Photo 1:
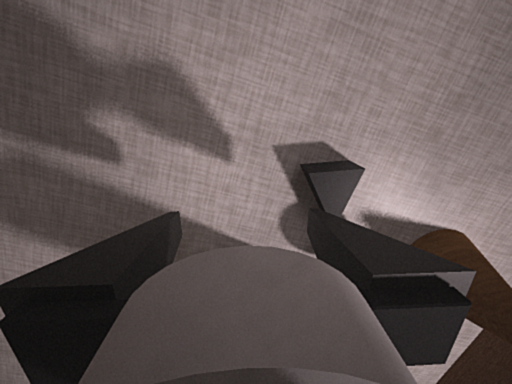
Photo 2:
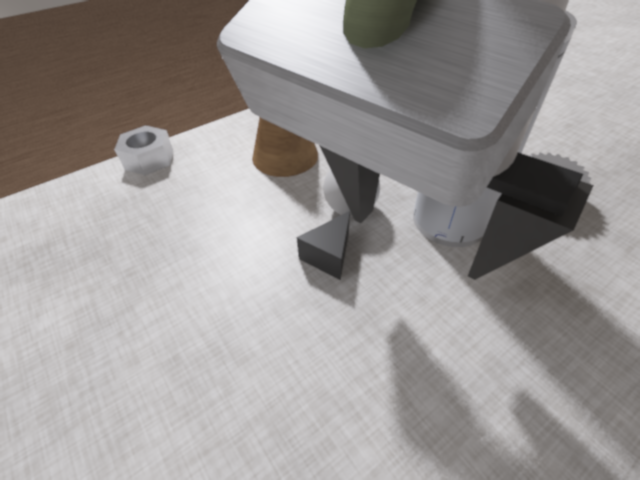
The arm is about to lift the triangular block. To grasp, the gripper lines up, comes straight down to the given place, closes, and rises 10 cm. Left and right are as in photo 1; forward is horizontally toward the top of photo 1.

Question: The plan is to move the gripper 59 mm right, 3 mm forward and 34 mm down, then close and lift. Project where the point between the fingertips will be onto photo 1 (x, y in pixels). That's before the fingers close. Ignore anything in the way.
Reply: [337, 190]

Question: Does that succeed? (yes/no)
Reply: yes

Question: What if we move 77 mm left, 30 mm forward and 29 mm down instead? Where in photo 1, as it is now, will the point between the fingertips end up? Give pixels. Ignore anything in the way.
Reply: [103, 150]

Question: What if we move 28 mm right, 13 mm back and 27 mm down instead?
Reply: [290, 217]

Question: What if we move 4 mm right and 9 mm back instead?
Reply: [253, 237]

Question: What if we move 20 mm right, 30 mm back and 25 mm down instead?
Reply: [277, 243]

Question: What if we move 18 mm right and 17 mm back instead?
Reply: [281, 249]

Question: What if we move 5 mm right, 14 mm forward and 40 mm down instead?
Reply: [251, 171]

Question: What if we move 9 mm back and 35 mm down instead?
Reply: [244, 208]
